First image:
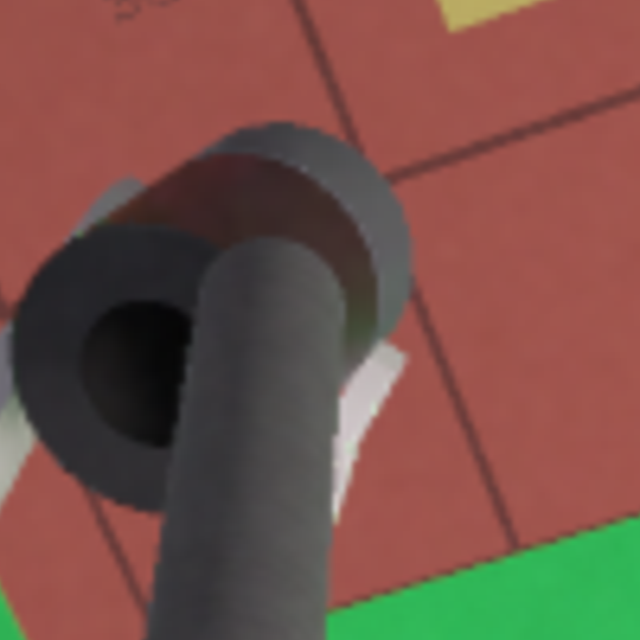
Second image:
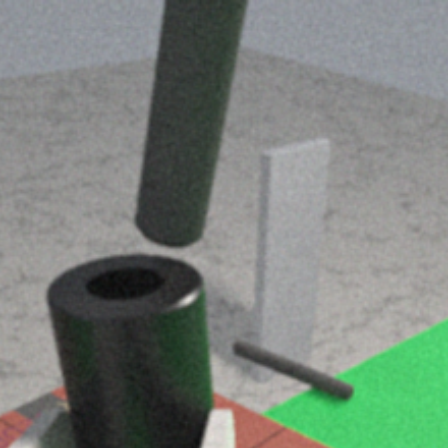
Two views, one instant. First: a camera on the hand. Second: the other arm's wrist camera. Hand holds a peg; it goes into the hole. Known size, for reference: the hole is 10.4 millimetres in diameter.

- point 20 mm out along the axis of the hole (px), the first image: (58, 457)
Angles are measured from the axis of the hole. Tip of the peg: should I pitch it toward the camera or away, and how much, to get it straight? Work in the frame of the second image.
Toward, 4°
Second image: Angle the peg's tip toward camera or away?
toward
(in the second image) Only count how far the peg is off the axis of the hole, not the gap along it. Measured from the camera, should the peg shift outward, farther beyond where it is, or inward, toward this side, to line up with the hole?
Inward
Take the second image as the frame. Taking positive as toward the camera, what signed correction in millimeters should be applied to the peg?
+9.4 mm
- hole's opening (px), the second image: (125, 283)
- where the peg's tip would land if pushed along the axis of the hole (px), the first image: (281, 291)
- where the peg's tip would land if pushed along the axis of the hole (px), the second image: (169, 251)
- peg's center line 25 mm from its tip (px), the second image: (198, 47)
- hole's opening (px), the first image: (152, 374)
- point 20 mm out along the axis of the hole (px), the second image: (102, 125)
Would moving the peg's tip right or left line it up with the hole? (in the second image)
left
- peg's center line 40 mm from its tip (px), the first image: (241, 585)
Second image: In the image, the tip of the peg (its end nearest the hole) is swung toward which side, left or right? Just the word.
left
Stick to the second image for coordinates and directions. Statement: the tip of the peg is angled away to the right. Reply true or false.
false
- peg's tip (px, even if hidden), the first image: (272, 299)
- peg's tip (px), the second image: (167, 236)
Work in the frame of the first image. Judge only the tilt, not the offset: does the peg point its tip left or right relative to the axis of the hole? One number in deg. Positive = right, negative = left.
-12
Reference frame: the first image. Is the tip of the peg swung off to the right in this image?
No.
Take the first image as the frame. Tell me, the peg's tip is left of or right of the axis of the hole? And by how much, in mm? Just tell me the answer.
right, 9.6 mm
